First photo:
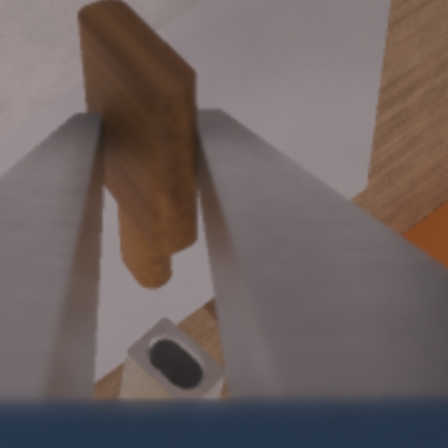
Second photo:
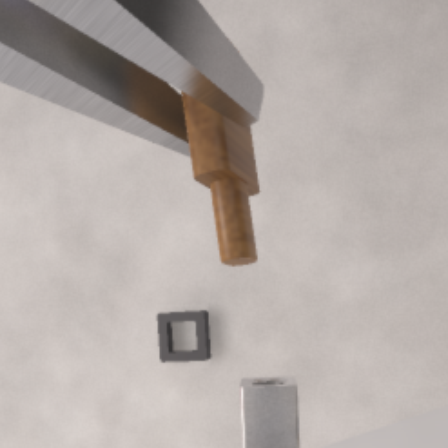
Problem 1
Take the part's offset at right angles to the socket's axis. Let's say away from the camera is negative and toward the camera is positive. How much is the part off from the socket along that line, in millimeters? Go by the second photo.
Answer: -8.1 mm
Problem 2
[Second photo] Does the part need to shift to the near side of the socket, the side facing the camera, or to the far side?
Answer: near
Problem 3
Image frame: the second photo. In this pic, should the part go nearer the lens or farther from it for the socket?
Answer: Nearer
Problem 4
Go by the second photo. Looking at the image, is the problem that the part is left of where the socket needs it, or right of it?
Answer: It's left of it.
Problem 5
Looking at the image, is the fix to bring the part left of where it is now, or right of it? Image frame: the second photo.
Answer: The fix is to bring it right.
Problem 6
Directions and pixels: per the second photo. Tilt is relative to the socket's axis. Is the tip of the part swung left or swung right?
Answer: It's swung right.
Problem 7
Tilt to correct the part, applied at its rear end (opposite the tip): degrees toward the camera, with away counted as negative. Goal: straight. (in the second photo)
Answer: 6.5°
